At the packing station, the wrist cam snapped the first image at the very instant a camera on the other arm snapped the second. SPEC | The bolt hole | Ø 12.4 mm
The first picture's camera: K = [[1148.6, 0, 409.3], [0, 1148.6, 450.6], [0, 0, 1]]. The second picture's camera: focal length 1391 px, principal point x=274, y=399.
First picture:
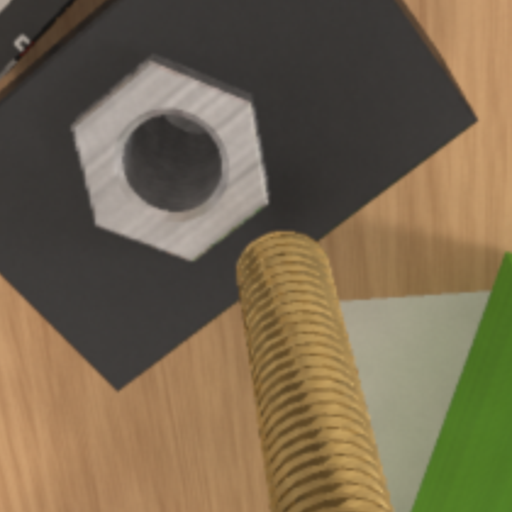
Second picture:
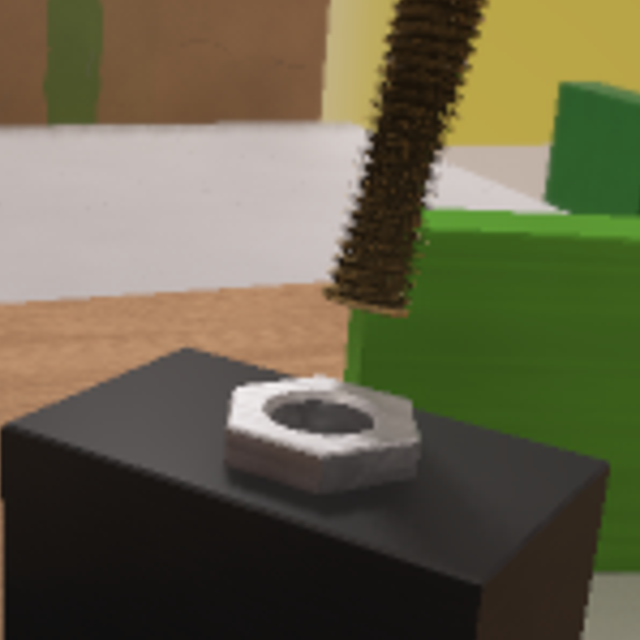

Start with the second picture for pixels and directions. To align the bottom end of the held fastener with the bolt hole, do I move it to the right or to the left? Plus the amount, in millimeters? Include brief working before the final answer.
Tip at x=364, y=307, bolt hole at x=322, y=411
Gap along the axis ≈ 8.1 mm
Pushed straight in, it lands at x=358, y=366
Its miss has a component of 31.8 px to the right
Scale that way ≈ 8.07 px/mm
Offset = 31.8 / 8.07 = 3.9 mm
Answer: Left, 3.9 mm
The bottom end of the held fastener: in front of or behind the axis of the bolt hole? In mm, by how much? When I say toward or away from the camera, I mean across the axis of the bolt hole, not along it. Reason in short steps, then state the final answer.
The second picture: tip at x=364, y=307, bolt hole at x=322, y=411
The first picture: tip at x=282, y=269, bolt hole at x=171, y=166
Let g be the gap along the axis, d the offset away from the second picture's camera, and s the offset to the right in the second picture
s ≈ 3.9 mm
In the second picture it looks 13.7 mm out along the axis: 0.93 g + 0.37 d = 13.7
In the first picture it looks 16.6 mm across the axis (right is positive): 1.0 d - 0.05 s = 16.6
Solving: g = 8.0 mm, d = 16.8 mm
Answer: Behind, 16.8 mm
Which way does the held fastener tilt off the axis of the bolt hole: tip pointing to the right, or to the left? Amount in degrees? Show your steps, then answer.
Tip at x=364, y=307
30 mm back along its center line: x=423, y=72
If it were straight, that would be at x=386, y=67
The difference has a component of 38.7 px to the right
At about 8.23 px/mm, that's 38.7 / 8.23 = 4.7 mm
Its back end leans asin(4.7 / 30) = 9° that way, so its tip points to the left
Answer: Left, 9°
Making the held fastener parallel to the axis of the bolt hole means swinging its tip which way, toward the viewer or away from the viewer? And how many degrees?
Away, 12°
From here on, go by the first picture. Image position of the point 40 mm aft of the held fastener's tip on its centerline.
x=327, y=492
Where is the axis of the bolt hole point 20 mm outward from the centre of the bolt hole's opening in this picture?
x=154, y=216
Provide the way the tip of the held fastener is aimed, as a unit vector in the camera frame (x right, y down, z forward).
[-0.19, -0.67, 0.72]
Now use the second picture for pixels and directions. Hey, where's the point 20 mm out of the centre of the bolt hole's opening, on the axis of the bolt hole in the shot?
x=336, y=247
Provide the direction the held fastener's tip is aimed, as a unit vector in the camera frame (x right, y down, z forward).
[-0.23, 0.96, 0.17]
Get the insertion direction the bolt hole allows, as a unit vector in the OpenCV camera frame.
[-0.06, 0.93, 0.36]
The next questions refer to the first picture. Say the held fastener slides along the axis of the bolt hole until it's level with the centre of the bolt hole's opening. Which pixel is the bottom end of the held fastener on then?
x=283, y=247
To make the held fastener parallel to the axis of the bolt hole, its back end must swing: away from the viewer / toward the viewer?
Toward
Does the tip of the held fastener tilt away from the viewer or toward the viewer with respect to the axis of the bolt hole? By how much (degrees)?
Toward, 12°
